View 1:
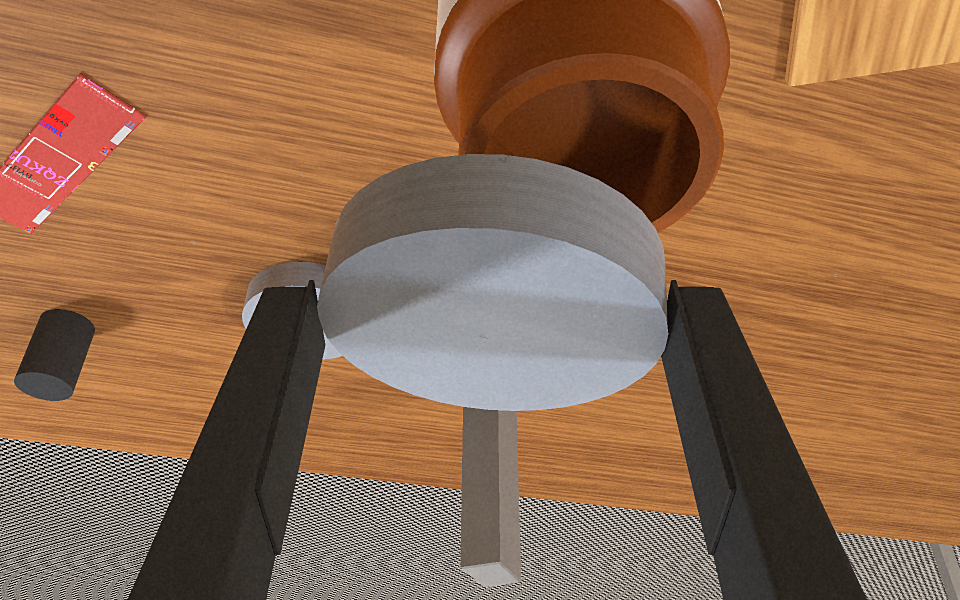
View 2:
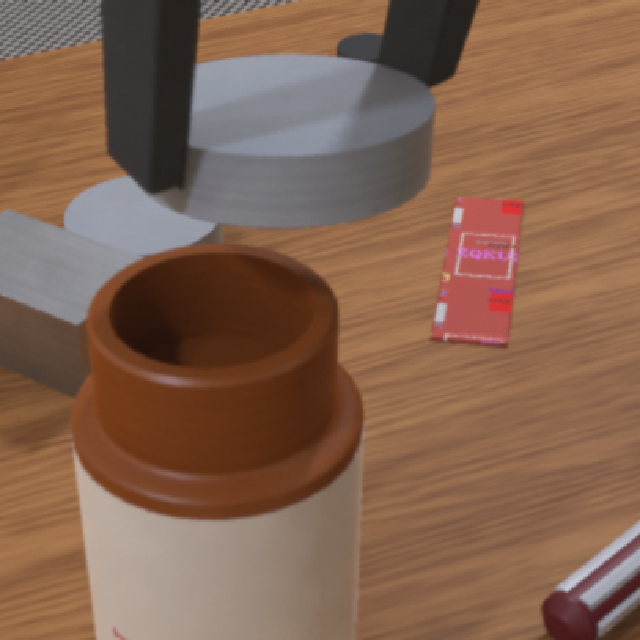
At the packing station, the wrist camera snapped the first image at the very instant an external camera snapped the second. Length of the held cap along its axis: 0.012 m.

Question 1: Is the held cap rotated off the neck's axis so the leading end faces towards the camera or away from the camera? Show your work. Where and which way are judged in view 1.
Leading end at (497, 267)
10 mm back along its center line: (491, 324)
If it were straight, that would be at (497, 321)
The difference has a component of 3.2 px away from the camera
At about 4.18 px/mm, that's 3.2 / 4.18 = 0.8 mm
Its back end leans asin(0.8 / 10) = 5° that way, so its leading end points towards the camera
Answer: towards
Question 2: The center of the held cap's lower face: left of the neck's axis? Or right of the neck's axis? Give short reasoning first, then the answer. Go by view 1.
Leading end at (497, 267), neck at (589, 169)
Gap along the axis ≈ 20.9 mm
Pushed straight on, it lands at (495, 170)
Its miss has a component of 93.9 px left
Scale that way ≈ 6.09 px/mm
Offset = 93.9 / 6.09 = 15.4 mm
Answer: left
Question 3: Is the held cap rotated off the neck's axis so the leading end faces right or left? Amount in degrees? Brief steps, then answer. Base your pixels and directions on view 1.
Leading end at (497, 267)
10 mm back along its center line: (491, 324)
If it were straight, that would be at (497, 321)
The difference has a component of 6.6 px left
At about 7.01 px/mm, that's 6.6 / 7.01 = 0.9 mm
Its back end leans asin(0.9 / 10) = 5° that way, so its leading end points right
Answer: 5° right
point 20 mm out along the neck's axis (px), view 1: (600, 261)
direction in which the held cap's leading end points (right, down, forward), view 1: [0.09, -0.84, 0.53]
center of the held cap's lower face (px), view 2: (281, 169)
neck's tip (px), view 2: (211, 307)
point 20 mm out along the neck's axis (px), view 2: (207, 205)
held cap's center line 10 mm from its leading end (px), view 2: (282, 112)
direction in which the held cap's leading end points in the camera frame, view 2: [0.04, 0.85, 0.52]
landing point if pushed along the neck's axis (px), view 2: (282, 275)
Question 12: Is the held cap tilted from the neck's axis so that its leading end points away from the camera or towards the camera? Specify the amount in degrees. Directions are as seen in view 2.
7° towards
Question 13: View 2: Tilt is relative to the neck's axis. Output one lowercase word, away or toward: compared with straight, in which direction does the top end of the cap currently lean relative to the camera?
away
